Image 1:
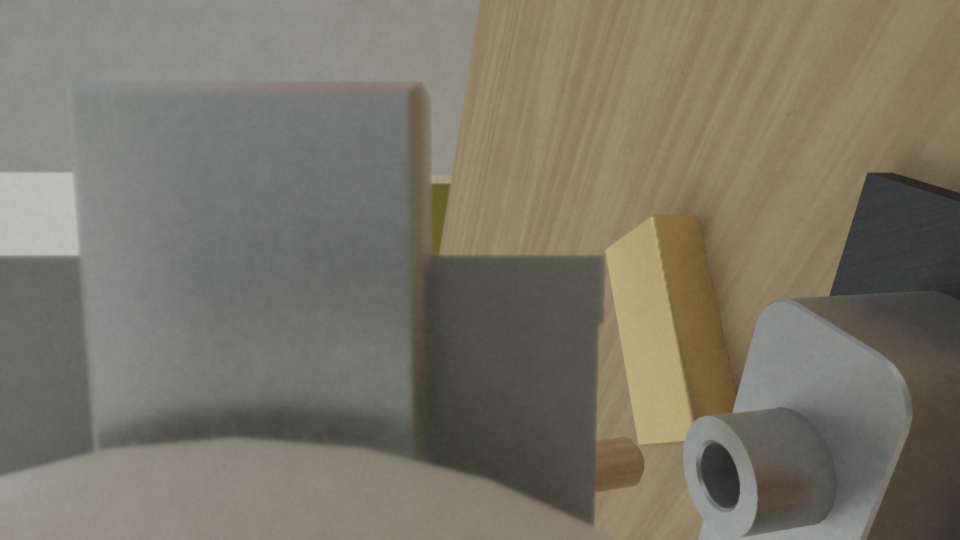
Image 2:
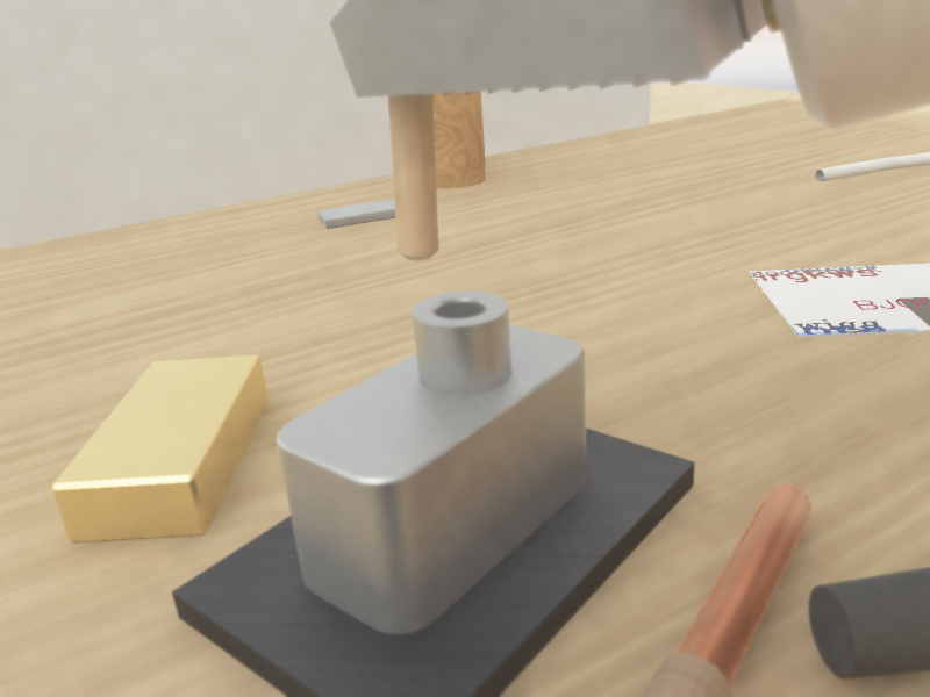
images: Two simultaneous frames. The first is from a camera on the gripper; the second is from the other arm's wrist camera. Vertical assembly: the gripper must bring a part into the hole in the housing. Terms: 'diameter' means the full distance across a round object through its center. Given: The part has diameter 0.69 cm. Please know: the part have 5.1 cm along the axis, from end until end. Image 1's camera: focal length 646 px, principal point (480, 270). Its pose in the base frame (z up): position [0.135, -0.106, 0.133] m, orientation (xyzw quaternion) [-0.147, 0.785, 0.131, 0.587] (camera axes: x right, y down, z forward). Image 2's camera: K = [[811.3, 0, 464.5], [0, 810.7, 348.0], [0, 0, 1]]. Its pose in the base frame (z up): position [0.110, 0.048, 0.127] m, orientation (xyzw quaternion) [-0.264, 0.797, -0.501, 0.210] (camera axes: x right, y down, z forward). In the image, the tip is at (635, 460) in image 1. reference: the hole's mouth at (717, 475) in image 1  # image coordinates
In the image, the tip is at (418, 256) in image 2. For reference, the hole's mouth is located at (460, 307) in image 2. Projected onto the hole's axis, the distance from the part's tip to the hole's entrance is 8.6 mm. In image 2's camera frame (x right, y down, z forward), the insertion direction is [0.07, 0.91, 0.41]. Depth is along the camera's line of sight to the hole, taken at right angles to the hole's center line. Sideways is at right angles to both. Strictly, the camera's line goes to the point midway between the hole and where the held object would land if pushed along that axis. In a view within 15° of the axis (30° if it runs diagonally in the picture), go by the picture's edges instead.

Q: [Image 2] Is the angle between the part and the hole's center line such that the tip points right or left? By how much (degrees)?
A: 2.6° left
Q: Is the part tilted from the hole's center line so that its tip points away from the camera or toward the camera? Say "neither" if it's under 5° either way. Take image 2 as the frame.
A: neither
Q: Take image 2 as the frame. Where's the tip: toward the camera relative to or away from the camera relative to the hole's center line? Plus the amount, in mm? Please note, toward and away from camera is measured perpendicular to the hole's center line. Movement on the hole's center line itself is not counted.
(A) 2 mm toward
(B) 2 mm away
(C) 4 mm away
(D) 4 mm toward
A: C
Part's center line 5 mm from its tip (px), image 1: (605, 464)
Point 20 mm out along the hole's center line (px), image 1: (585, 494)
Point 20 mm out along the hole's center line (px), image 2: (450, 191)
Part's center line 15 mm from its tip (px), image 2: (414, 167)
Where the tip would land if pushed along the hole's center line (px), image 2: (423, 303)
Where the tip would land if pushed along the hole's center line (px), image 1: (687, 453)
